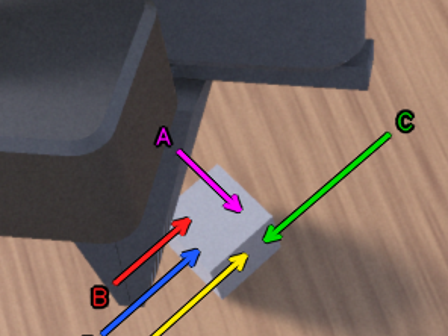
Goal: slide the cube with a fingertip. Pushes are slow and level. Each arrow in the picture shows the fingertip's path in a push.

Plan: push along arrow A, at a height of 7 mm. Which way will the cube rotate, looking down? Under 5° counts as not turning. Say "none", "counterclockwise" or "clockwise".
clockwise
